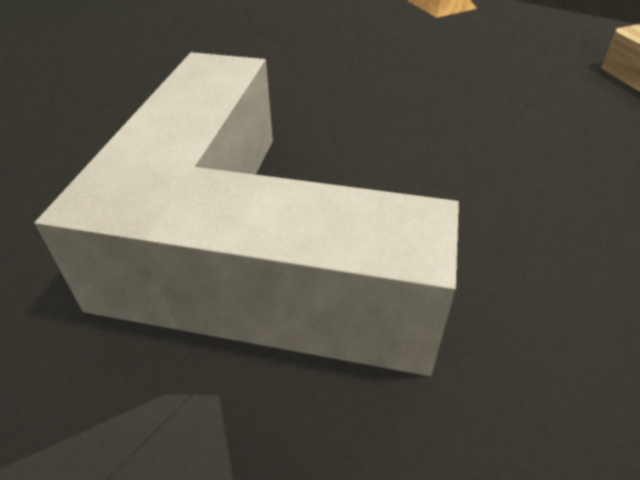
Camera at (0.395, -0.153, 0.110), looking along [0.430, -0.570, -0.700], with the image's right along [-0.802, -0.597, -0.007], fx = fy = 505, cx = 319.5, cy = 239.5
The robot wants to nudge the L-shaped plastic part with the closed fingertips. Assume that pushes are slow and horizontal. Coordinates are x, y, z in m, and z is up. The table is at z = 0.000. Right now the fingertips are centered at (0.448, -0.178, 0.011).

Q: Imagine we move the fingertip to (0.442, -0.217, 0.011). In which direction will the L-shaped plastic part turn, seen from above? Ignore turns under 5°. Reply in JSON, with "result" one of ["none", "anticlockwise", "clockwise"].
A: {"result": "anticlockwise"}
